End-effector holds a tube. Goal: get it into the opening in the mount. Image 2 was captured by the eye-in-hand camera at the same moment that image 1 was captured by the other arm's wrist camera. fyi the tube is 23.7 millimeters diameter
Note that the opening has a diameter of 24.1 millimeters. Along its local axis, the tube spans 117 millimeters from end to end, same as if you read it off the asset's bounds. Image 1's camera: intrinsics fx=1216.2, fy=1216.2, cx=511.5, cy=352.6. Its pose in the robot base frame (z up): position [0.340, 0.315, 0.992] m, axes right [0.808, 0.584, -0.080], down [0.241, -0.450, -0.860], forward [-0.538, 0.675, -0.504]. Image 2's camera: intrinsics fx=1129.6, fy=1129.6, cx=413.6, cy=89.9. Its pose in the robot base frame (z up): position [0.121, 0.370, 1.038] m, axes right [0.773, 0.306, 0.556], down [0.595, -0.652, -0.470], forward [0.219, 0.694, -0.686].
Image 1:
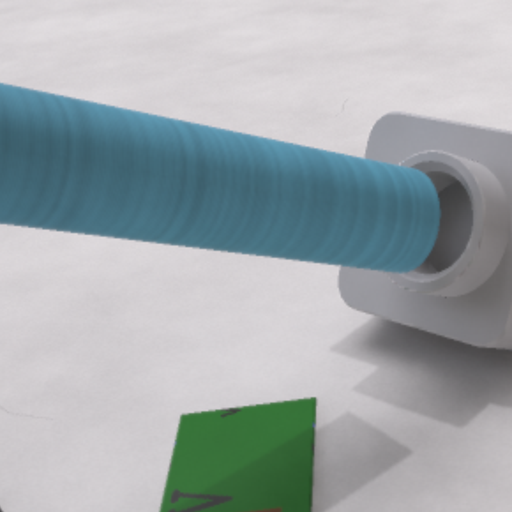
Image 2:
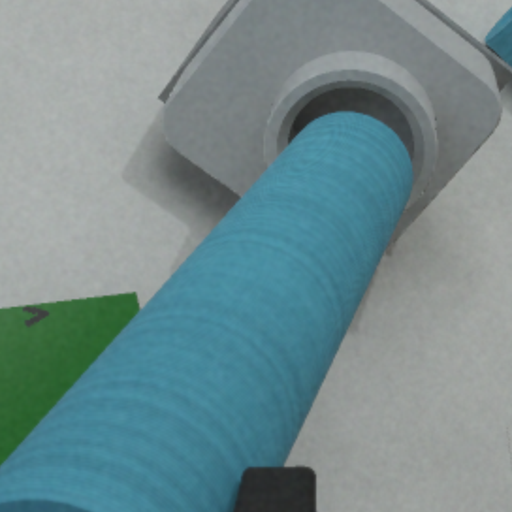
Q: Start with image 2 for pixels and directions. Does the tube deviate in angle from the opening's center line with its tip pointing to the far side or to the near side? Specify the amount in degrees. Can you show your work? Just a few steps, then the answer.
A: Tip at (349,174)
50 mm back along its center line: (275,286)
If it were straight, that would be at (336,314)
The difference has a component of 19.6 px to the near side
At about 6.3 px/mm, that's 19.6 / 6.3 = 3.1 mm
Its rear end leans asin(3.1 / 50) = 4° that way, so its tip points to the far side
Answer: 4° to the far side
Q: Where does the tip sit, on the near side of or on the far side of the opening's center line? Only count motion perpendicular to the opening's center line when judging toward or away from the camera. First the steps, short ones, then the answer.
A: Image 2: tip at (349,174), opening at (350,150)
Image 1: tip at (404,220), opening at (425,221)
Let g be the gap along the axis, d the offset away from image 2's camera, and s the offset to the right in image 2
s ≈ 0.1 mm
In image 2 it looks 4.3 mm out along the axis: 0.38 g + 0.93 d = 4.3
In image 1 it looks 4.7 mm out along the axis: 0.62 g - 0.43 d - 0.66 s = 4.7
Solving: g = 8.5 mm, d = 1.2 mm
Answer: Far side
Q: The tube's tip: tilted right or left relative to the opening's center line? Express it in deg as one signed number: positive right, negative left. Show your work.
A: Tip at (349,174)
50 mm back along its center line: (275,286)
If it were straight, that would be at (336,314)
The difference has a component of 63.4 px left
At about 7.14 px/mm, that's 63.4 / 7.14 = 8.9 mm
Its rear end leans asin(8.9 / 50) = 10° that way, so its tip points right
Answer: +10
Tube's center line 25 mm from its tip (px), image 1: (314,205)
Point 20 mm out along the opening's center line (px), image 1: (369,208)
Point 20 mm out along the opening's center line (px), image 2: (346,194)
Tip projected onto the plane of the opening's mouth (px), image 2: (350,156)
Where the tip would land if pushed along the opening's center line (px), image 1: (427,225)
